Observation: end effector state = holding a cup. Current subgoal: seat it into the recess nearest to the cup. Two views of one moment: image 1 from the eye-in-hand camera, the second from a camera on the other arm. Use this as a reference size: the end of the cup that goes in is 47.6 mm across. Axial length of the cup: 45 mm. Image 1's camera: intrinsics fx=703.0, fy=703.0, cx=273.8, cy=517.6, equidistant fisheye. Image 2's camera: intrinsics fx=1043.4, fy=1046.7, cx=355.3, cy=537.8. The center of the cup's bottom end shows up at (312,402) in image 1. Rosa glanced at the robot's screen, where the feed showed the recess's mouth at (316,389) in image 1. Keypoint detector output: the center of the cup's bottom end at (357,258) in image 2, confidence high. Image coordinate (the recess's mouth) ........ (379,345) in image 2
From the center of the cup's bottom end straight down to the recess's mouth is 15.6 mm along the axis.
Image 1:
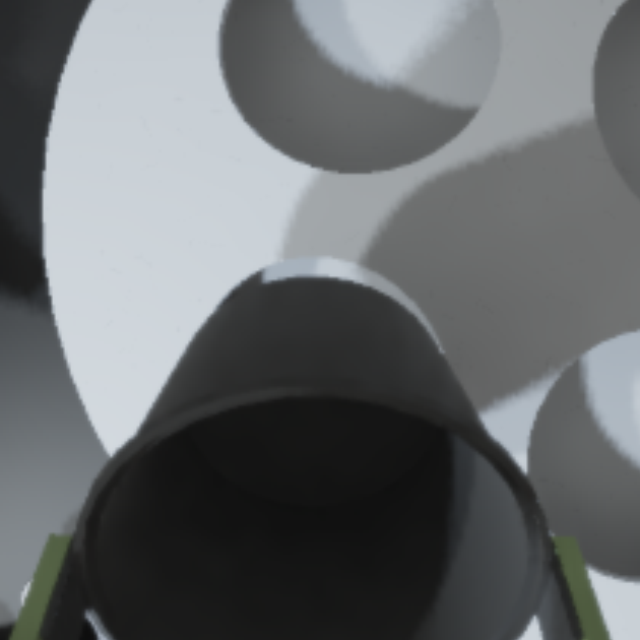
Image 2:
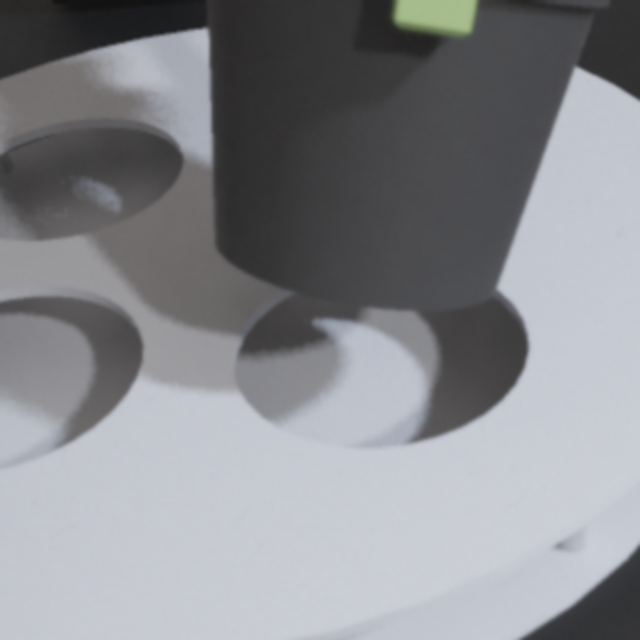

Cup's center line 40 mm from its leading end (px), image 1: (312,567)
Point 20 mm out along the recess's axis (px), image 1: (285,419)
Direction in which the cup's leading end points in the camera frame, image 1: [0.04, -0.66, 0.75]
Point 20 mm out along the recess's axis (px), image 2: (370,245)
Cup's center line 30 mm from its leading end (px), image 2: (388,64)
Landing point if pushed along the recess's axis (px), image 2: (364,334)
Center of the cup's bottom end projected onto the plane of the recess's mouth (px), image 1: (334,380)
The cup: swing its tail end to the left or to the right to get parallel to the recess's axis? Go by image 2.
Left
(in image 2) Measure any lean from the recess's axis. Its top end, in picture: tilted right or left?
right
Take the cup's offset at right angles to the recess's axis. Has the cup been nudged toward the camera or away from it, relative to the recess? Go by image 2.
Away from it
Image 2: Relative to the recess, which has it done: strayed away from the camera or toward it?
away
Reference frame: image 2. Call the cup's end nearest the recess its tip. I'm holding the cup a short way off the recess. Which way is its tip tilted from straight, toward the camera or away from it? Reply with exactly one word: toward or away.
toward
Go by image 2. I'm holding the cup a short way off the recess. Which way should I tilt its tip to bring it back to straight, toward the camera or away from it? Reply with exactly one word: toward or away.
away
